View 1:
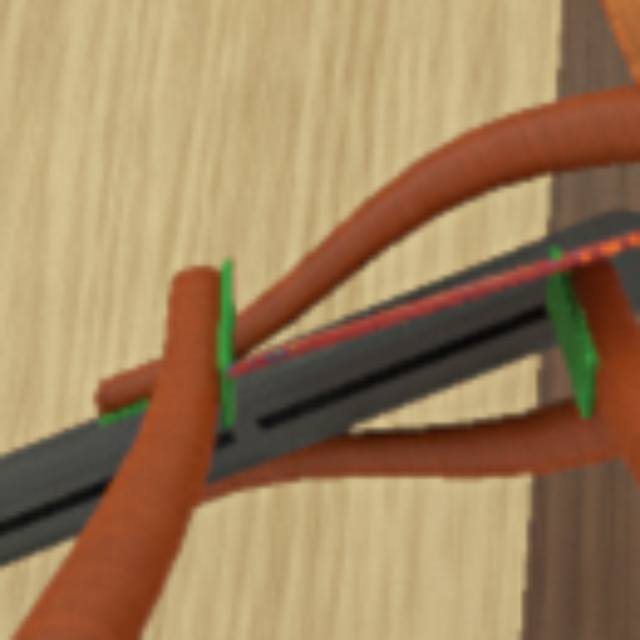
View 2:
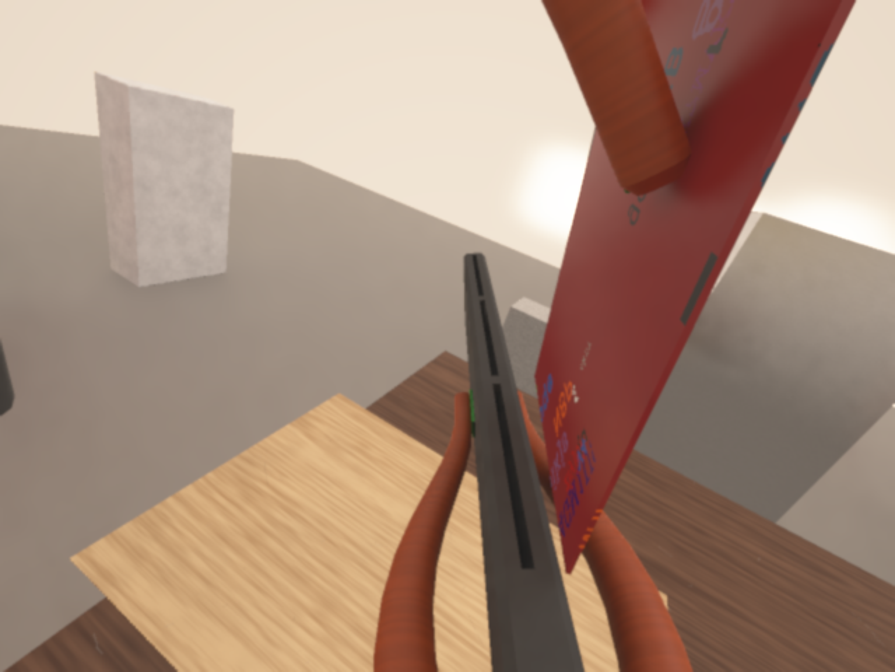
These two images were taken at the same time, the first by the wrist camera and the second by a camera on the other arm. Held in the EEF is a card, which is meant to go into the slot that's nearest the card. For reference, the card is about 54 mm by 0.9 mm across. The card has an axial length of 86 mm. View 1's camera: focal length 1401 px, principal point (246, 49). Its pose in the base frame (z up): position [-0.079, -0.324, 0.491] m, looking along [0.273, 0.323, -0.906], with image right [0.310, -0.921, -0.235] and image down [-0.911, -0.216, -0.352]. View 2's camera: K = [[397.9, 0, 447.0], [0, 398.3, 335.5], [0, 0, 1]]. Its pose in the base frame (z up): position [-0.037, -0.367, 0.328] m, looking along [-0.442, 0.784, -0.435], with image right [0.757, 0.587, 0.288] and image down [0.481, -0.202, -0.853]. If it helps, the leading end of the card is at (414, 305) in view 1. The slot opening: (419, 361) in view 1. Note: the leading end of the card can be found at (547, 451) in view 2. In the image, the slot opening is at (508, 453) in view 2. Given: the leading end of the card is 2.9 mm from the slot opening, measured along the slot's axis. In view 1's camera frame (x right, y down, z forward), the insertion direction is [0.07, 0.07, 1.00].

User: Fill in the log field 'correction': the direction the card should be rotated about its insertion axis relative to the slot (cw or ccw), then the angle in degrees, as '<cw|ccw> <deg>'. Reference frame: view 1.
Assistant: ccw 4
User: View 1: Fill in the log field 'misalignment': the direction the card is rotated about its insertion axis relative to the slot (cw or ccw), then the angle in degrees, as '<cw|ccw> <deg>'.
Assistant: cw 4
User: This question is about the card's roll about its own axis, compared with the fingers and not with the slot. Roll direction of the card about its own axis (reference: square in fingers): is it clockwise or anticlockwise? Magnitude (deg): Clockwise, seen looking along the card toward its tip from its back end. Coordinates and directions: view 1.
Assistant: Anticlockwise, 16 degrees
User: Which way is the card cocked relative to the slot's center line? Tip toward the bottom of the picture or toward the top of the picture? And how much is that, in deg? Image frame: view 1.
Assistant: Down, 7 degrees
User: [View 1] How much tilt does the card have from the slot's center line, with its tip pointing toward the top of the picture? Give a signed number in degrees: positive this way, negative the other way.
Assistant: -7
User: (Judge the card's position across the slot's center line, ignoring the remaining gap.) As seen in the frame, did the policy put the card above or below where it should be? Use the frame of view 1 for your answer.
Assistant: Above
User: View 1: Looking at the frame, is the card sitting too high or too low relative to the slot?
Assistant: Too high
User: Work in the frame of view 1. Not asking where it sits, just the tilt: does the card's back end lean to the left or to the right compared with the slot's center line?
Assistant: Right
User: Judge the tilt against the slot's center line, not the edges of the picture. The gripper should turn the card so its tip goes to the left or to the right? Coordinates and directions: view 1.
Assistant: So the tip goes to the right.
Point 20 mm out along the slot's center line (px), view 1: (427, 381)
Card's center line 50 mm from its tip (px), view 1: (450, 297)
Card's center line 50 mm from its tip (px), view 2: (611, 248)
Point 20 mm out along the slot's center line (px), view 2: (511, 387)
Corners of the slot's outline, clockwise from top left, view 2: (492, 383), (500, 383), (534, 568), (521, 569)
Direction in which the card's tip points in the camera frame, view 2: [-0.06, 0.82, 0.57]
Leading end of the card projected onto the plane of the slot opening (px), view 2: (546, 460)
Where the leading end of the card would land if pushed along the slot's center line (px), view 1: (413, 303)
